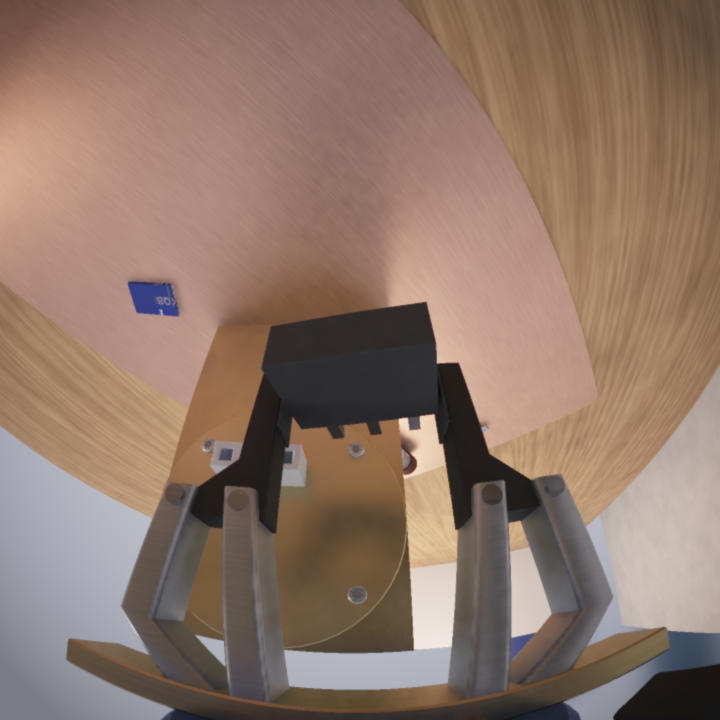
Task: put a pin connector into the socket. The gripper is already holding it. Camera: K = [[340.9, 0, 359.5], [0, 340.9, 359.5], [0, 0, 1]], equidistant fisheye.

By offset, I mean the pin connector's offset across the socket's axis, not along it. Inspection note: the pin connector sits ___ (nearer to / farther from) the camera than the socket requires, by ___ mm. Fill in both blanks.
Nearer to, 13.8 mm
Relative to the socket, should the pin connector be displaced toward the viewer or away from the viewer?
Away from the viewer
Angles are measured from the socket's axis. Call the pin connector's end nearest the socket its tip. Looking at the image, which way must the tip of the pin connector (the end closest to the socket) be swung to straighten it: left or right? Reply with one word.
left
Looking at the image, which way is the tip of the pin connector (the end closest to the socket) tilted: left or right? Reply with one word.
right
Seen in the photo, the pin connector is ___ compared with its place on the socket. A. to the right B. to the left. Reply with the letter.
A
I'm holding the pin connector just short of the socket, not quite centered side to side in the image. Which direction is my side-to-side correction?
Leftward.
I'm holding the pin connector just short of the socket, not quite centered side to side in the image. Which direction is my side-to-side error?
Rightward.
